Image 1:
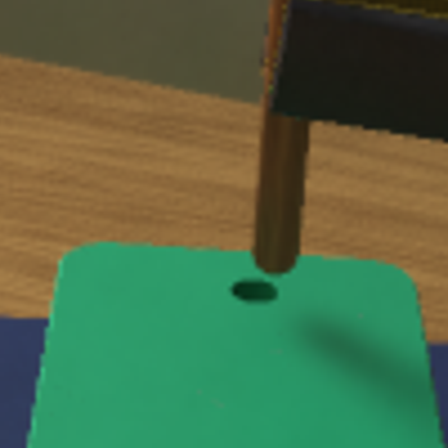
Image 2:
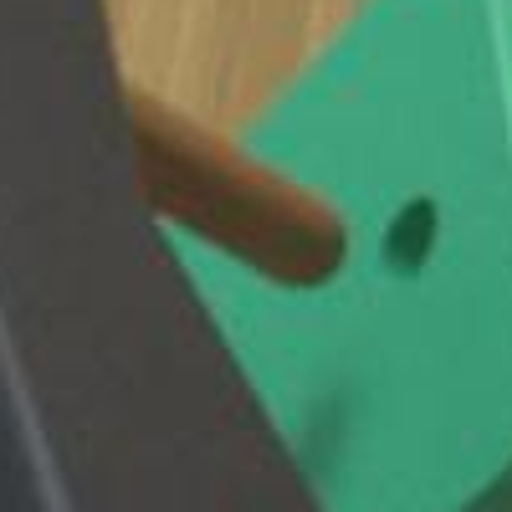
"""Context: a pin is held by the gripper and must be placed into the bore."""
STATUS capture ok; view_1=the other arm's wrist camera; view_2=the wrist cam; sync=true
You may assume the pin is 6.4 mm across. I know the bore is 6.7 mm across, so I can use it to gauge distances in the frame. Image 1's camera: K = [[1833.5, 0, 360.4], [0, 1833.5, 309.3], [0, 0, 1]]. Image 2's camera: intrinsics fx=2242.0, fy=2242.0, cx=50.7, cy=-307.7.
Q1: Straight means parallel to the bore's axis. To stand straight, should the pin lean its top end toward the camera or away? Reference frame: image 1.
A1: toward
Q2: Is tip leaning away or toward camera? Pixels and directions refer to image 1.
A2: toward
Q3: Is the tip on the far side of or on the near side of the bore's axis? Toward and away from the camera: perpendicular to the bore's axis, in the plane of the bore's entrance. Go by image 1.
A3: Near side
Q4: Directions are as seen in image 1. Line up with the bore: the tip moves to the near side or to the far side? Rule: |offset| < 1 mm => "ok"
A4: Far side
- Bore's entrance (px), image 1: (254, 291)
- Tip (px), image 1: (273, 273)
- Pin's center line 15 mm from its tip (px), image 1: (282, 169)
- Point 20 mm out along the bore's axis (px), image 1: (266, 159)
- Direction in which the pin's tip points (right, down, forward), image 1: [-0.09, 0.90, 0.42]
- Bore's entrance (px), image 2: (407, 242)
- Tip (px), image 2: (336, 262)
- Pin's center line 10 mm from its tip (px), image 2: (218, 191)
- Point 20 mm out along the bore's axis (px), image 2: (157, 117)
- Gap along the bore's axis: 4 mm
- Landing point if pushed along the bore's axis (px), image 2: (389, 288)
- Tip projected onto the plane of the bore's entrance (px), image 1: (271, 300)
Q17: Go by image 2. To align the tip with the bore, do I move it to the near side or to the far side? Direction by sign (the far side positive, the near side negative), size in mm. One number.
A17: 0
